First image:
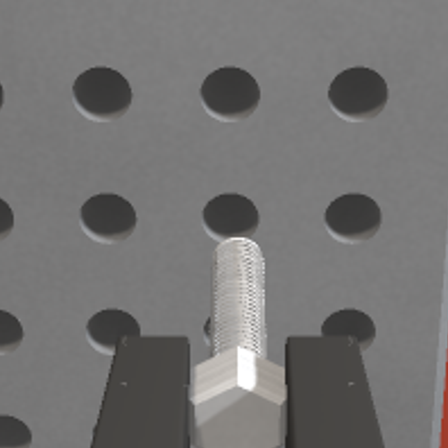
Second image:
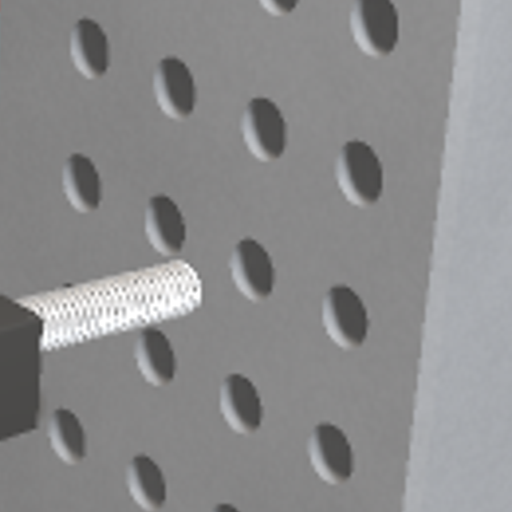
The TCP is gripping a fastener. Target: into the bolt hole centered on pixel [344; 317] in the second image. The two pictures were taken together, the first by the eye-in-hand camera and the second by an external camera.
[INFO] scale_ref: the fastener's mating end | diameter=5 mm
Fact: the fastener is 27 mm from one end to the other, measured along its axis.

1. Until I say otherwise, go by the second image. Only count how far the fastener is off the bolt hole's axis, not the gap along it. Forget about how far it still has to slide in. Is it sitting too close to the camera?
No
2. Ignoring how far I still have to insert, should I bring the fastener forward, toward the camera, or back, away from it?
I should bring it forward.
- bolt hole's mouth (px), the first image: (352, 218)
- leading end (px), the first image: (237, 258)
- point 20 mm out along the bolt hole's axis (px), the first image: (367, 323)
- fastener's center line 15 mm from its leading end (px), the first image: (237, 343)
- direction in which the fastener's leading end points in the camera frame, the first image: [0.00, -0.48, 0.88]
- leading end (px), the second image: (183, 287)
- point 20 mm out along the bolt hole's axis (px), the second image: (169, 365)
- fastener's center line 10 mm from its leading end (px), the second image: (93, 310)
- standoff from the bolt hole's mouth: 8.7 mm
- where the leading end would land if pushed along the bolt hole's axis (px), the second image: (257, 269)
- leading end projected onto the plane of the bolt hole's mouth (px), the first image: (237, 215)
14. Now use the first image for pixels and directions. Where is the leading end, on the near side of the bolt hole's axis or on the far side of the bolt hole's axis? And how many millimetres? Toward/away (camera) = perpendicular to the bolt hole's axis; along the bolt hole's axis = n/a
1.3 mm to the near side
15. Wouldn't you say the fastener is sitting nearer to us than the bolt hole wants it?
Yes
